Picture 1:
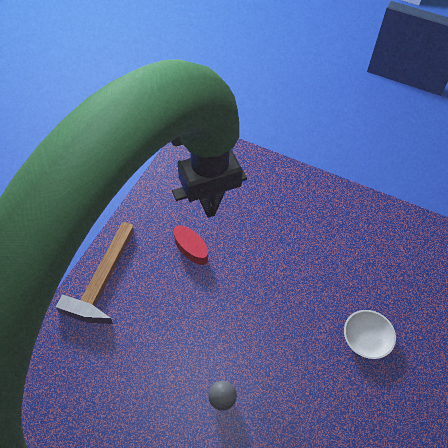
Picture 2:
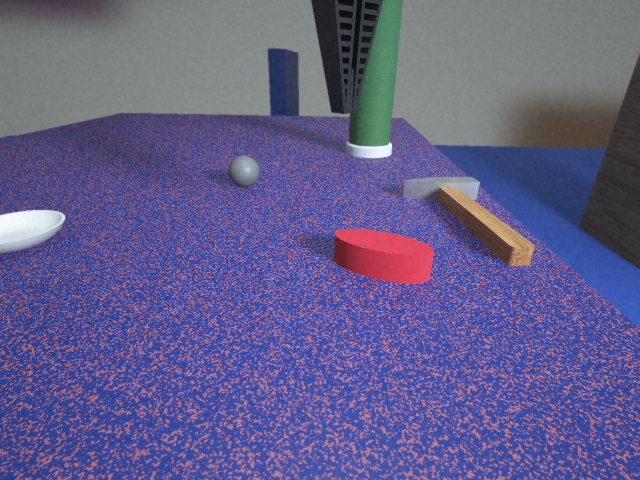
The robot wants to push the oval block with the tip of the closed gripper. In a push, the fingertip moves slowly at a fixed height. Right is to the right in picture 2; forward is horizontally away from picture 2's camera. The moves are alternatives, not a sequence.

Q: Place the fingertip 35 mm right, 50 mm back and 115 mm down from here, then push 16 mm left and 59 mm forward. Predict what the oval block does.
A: It slides, and turns clockwise by about 30° (seen from above).

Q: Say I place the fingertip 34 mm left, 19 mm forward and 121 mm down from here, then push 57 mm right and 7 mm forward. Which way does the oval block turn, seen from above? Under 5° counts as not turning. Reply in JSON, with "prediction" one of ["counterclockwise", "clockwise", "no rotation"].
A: {"prediction": "clockwise"}

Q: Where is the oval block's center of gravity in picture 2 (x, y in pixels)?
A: (380, 254)
